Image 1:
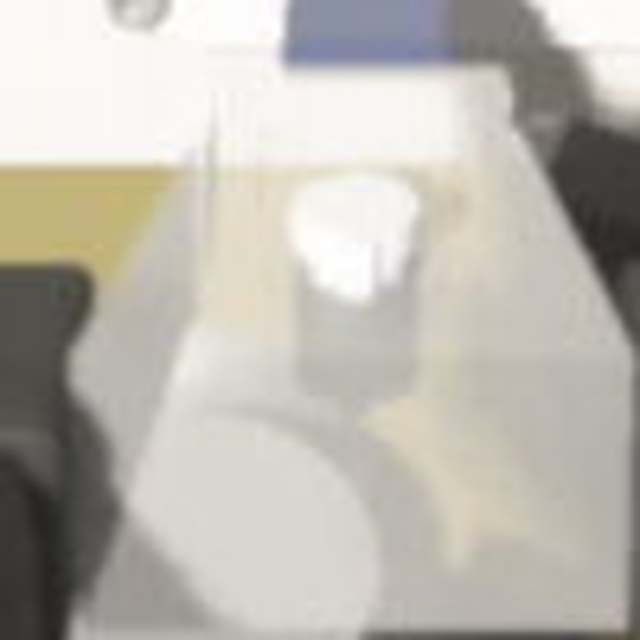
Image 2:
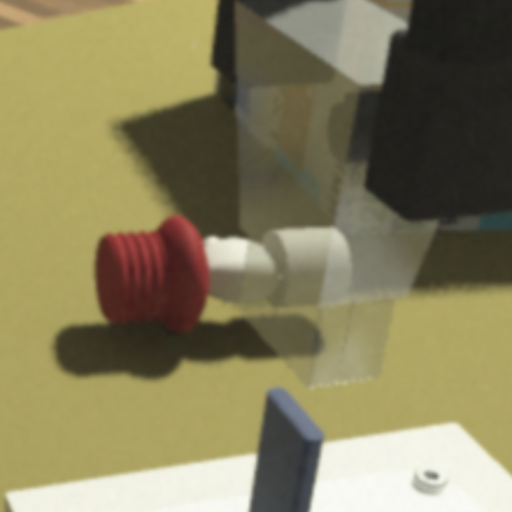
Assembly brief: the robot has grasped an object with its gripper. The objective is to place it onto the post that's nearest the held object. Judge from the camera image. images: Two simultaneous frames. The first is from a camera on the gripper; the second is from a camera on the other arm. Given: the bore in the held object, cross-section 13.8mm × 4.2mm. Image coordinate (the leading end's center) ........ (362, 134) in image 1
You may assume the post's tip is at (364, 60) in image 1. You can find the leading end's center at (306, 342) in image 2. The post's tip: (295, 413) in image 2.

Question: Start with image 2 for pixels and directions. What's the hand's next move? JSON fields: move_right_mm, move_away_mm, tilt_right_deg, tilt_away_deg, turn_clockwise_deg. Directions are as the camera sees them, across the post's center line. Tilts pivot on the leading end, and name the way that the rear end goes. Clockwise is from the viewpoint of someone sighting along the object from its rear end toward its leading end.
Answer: {"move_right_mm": 0.1, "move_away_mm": 0.1, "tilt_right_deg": 0, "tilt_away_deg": 0, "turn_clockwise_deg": 0}
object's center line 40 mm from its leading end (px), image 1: (354, 465)
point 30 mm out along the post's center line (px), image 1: (358, 269)
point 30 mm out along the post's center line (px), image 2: (328, 217)
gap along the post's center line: 11.4 mm
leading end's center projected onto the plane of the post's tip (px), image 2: (294, 413)
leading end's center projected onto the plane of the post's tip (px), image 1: (364, 62)
